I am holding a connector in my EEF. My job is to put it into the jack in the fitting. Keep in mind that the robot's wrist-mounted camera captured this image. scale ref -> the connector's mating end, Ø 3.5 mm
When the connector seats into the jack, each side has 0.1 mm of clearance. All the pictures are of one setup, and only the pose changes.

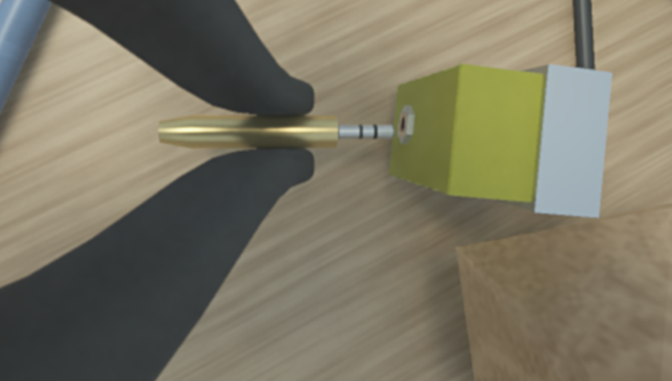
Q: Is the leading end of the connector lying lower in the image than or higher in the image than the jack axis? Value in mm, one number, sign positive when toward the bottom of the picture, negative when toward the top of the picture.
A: +2.1
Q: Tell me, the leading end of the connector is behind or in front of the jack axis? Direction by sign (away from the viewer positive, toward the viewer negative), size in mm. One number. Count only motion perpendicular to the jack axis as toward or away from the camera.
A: -3.3

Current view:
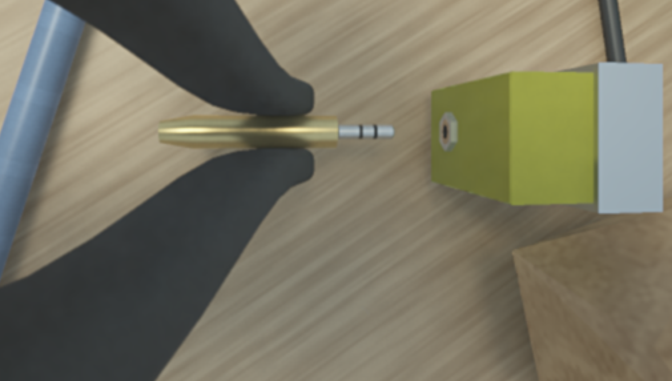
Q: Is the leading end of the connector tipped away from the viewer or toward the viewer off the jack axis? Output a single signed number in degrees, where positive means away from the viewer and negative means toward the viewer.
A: 0.0
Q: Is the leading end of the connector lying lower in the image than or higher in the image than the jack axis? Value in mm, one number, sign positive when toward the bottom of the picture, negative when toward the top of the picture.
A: 0.0
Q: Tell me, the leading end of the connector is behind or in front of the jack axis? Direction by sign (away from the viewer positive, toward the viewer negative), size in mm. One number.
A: 0.0

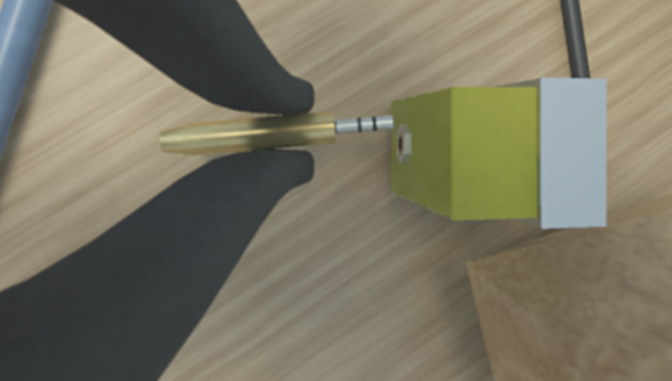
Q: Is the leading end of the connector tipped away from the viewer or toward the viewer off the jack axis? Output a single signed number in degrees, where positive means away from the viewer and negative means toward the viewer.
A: -8.0
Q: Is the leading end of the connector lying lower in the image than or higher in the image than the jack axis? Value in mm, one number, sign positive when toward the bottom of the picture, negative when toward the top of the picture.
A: -5.2
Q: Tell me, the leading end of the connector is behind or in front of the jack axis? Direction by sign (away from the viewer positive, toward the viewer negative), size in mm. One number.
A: -5.7

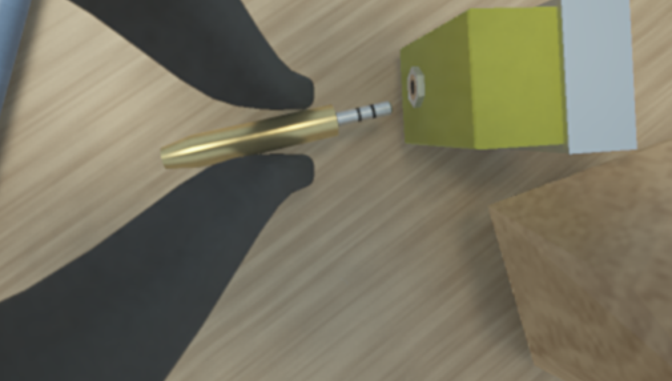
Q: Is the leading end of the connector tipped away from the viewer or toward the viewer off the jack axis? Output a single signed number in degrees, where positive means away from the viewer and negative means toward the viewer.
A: +0.6
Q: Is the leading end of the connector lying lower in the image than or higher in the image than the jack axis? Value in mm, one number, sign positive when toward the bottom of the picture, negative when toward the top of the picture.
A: +4.5
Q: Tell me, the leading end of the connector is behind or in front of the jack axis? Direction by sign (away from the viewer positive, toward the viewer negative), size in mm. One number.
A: +3.7

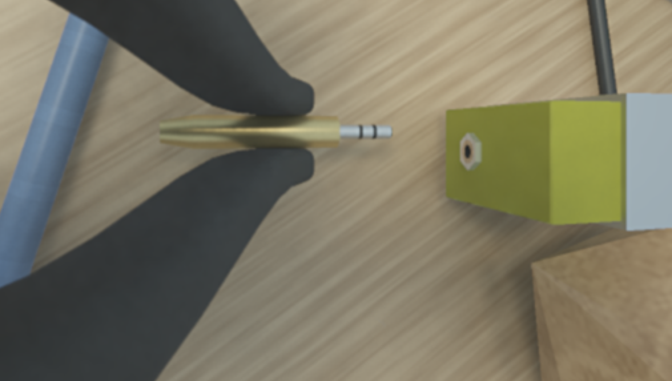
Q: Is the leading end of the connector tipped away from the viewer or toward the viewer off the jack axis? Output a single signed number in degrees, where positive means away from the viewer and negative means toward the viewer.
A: 0.0
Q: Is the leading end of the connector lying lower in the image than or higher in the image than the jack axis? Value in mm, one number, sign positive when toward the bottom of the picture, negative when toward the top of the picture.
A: -5.1
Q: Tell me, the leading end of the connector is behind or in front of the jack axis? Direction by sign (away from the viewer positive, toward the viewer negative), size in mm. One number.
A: -0.5
